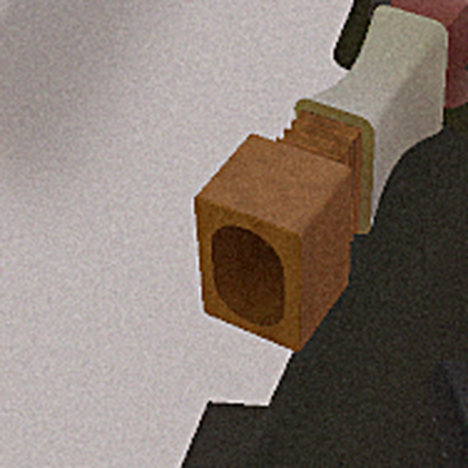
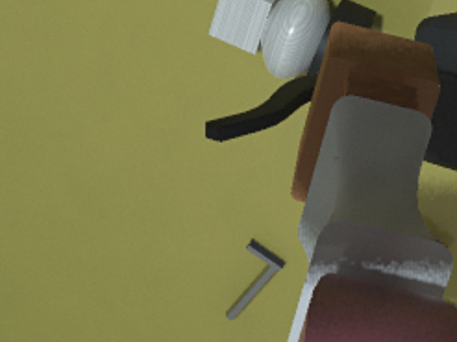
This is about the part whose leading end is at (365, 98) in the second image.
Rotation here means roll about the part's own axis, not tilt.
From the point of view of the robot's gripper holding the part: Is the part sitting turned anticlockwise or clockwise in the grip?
clockwise
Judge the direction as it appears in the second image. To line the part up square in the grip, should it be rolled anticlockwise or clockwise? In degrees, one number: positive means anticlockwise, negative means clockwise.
+14
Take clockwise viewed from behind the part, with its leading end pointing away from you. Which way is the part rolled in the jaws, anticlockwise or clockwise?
clockwise
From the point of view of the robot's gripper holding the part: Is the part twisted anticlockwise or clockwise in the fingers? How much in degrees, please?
clockwise, 14°
